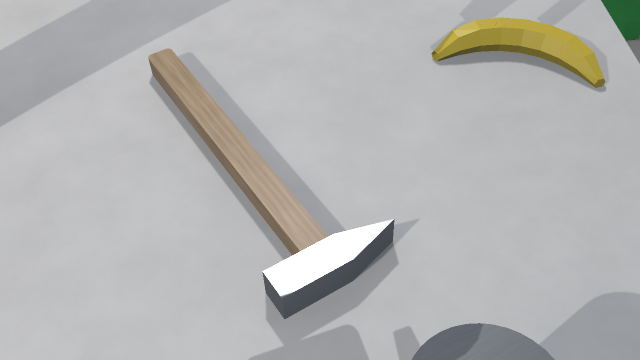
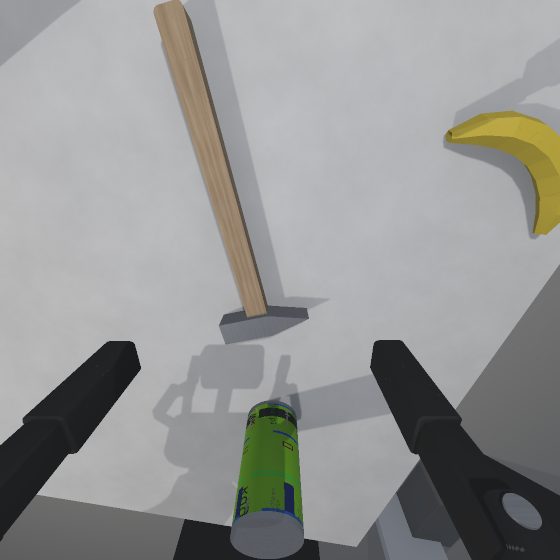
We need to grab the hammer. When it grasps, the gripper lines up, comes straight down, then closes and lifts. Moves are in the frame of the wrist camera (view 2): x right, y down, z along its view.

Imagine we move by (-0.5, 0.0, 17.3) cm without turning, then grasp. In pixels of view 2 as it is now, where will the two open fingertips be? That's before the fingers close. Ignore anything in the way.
(227, 305) and (305, 305)

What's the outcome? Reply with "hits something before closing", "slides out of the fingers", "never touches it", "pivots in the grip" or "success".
success

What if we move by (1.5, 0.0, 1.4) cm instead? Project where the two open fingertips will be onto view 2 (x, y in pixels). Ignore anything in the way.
(194, 345) and (395, 344)

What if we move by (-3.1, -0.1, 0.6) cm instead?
(65, 346) and (281, 346)
